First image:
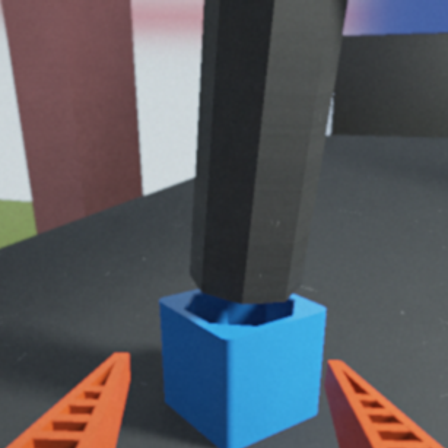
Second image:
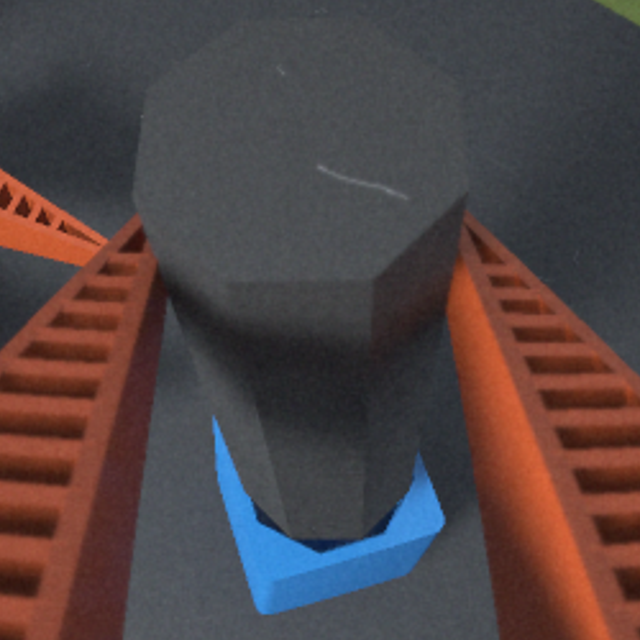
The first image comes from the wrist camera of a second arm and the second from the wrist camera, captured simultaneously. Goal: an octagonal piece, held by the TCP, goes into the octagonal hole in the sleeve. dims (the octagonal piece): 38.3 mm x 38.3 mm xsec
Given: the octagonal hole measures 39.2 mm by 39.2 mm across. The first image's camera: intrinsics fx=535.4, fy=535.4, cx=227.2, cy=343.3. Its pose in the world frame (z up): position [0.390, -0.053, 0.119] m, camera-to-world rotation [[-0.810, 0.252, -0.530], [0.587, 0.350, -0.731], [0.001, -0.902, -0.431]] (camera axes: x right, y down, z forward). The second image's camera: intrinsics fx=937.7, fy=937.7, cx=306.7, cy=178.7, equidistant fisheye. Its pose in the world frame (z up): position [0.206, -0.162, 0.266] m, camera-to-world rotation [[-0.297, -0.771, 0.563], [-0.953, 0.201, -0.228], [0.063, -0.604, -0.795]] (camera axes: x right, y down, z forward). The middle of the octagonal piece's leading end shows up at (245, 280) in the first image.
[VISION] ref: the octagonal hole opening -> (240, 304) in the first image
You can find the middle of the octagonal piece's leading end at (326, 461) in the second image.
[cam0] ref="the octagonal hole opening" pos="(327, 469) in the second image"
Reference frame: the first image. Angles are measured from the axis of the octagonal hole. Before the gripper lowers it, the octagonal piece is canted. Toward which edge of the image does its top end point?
Right
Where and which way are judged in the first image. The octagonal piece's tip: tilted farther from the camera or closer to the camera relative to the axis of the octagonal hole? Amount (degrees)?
farther, 4.7 deg
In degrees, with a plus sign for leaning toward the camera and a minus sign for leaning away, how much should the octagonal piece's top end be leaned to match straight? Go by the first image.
-4.7°
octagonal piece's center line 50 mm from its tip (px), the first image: (260, 138)
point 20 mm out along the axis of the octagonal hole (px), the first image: (241, 252)
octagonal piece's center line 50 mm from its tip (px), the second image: (320, 383)
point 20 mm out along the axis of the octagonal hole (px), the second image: (334, 440)
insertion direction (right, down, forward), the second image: [-0.06, 0.60, 0.79]
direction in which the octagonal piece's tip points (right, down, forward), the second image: [0.04, 0.56, 0.83]
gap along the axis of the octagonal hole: 10 mm
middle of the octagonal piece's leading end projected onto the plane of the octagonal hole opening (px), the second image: (323, 474)
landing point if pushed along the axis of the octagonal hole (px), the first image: (244, 304)
